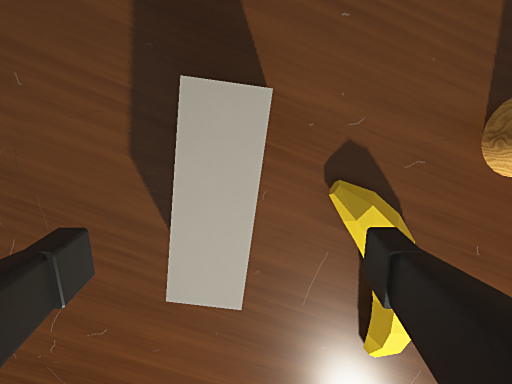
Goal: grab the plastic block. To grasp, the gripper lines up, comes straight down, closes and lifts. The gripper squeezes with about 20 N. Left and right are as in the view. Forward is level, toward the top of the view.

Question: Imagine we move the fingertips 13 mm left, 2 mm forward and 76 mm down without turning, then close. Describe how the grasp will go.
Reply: It's held firmly, and lifts cleanly.
